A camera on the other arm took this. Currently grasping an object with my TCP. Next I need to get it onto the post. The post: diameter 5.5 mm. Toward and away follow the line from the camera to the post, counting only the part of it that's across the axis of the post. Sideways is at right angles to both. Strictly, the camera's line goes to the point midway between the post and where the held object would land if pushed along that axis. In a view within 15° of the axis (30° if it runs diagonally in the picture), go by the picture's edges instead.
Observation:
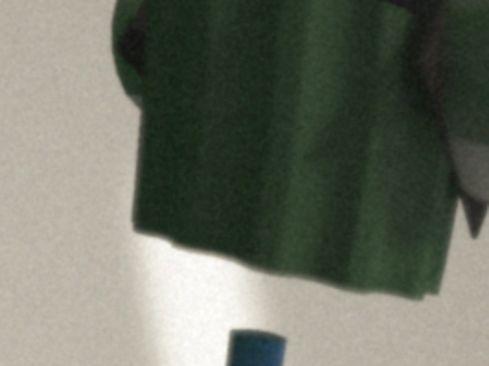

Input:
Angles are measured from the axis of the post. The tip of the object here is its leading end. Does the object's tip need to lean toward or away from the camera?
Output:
It needs to lean toward the camera.

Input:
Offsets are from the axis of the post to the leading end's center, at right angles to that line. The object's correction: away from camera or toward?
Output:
Toward the camera.

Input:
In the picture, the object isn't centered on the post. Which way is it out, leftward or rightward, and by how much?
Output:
Rightward, 1.7 mm

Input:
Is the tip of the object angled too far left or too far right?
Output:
Too far left

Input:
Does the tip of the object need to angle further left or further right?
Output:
Further right

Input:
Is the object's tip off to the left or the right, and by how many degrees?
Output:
The left, 3.8°
